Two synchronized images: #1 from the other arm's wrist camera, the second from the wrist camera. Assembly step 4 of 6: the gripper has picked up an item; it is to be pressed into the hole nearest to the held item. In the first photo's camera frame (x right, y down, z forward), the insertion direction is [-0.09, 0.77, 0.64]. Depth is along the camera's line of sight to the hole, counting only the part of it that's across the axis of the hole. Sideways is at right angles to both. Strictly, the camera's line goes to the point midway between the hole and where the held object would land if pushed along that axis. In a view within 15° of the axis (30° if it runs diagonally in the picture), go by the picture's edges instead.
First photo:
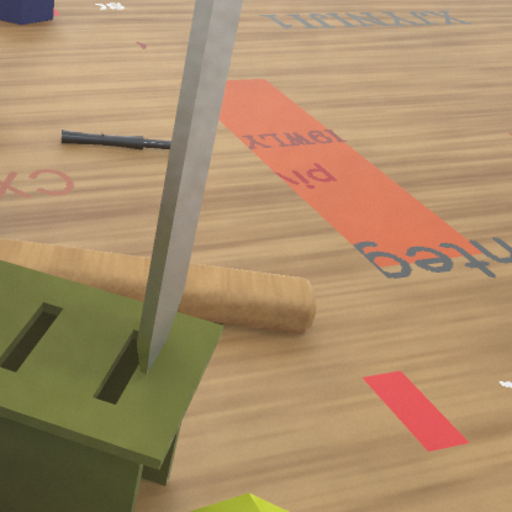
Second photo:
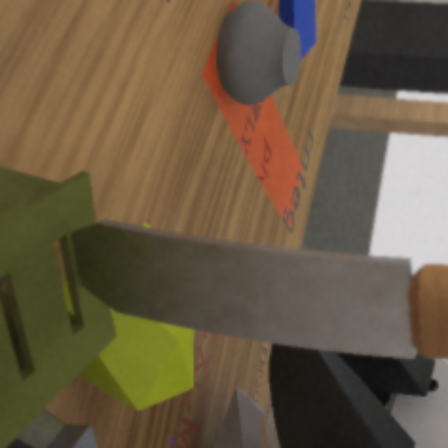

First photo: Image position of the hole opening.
[125, 365]
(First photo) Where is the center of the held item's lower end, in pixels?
[153, 355]
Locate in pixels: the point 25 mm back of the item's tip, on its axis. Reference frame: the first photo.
[178, 226]
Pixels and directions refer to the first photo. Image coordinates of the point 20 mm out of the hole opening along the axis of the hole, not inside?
[140, 265]
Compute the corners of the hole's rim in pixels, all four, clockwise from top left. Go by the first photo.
[133, 329], [154, 335], [115, 404], [92, 397]
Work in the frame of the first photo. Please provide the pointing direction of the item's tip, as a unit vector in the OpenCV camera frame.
[-0.10, 0.79, 0.61]
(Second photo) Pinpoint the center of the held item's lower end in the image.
[77, 258]
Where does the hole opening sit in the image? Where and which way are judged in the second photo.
[69, 286]
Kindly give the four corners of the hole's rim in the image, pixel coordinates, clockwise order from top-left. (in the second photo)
[54, 242], [66, 234], [84, 326], [73, 335]
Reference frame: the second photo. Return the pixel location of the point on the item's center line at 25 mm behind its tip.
[186, 282]
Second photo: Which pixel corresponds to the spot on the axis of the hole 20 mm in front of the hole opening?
[156, 310]
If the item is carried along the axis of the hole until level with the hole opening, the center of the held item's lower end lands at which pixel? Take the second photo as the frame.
[75, 258]
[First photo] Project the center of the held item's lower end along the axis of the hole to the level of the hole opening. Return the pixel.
[153, 357]
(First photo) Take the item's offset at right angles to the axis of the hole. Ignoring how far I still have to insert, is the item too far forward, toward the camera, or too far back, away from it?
It's too far back.
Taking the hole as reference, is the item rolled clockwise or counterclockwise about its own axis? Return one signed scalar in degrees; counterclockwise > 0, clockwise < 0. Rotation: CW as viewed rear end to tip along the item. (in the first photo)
-1
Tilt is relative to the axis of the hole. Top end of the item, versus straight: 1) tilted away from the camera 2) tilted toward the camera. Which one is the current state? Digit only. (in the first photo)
1
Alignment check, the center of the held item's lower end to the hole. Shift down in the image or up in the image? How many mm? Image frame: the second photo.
5.8 mm down
